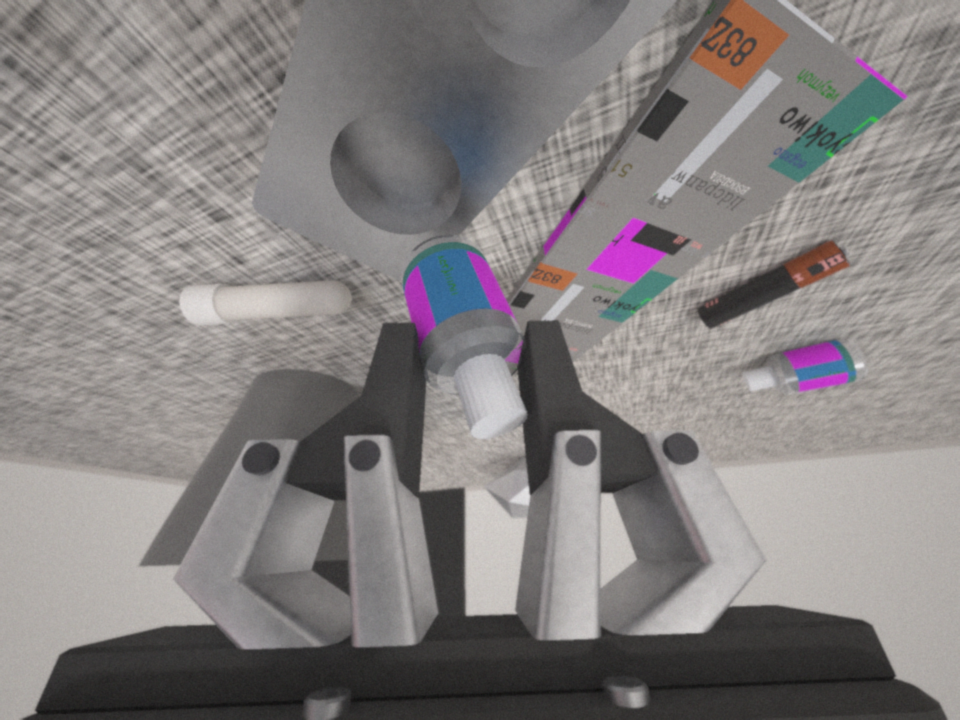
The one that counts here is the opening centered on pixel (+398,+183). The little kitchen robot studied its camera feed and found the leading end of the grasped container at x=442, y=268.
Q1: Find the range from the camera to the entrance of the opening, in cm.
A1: 8.8 cm

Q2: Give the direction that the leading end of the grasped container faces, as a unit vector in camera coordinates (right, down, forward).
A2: [-0.29, -0.78, 0.56]

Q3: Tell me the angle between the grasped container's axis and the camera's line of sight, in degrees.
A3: 39.7

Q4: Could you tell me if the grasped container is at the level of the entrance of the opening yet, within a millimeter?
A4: no

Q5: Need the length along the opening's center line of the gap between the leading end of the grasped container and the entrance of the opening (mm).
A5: 9.9

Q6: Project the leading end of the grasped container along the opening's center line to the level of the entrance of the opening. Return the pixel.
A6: x=443, y=240

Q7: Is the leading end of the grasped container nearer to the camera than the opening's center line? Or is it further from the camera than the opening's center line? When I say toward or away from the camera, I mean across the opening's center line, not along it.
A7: further

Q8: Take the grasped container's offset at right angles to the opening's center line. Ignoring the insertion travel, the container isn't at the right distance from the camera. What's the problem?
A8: It's too far from the camera.

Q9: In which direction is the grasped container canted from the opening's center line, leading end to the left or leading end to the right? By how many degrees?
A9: 13.6° left

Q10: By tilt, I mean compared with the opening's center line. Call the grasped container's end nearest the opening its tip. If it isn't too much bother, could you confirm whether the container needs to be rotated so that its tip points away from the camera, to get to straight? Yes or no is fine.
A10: No

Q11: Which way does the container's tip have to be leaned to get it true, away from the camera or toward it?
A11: Toward
